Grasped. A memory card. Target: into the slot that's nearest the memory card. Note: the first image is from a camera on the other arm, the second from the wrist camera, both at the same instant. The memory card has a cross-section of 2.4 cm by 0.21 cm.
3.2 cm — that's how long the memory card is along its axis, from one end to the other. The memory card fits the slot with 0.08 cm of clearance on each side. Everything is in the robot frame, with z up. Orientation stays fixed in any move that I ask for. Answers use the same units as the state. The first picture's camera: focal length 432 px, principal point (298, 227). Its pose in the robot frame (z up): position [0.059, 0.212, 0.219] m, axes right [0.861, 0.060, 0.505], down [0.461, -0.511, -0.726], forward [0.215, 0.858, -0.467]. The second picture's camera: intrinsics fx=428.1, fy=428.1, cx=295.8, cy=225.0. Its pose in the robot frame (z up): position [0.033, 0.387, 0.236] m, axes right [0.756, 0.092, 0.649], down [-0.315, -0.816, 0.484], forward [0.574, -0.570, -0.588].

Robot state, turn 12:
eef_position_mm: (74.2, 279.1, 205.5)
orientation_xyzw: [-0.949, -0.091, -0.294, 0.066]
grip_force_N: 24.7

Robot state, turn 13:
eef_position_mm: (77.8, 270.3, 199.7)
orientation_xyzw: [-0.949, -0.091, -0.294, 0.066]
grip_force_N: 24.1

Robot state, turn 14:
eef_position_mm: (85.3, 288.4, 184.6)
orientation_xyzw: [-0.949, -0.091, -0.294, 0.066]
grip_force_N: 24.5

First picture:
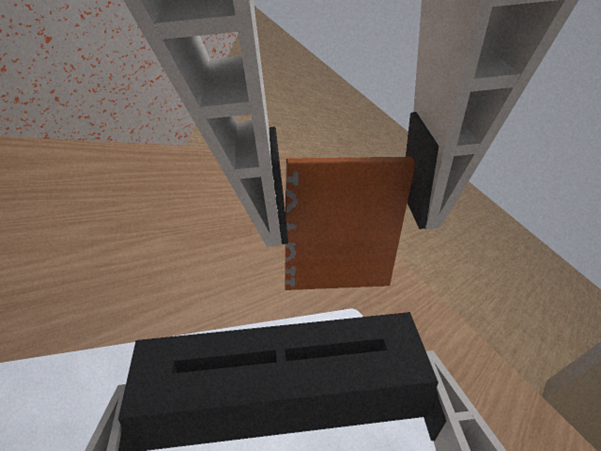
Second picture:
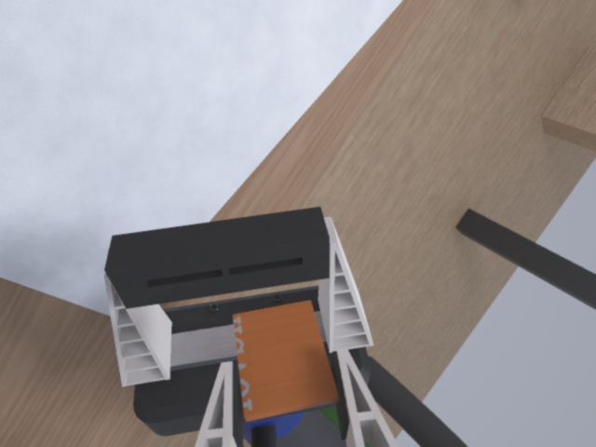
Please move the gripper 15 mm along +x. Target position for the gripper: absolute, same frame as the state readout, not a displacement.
(100.3, 288.4, 184.6)

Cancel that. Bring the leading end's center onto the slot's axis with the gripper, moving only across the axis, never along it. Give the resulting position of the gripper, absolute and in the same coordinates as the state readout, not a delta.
(85.8, 285.4, 184.4)
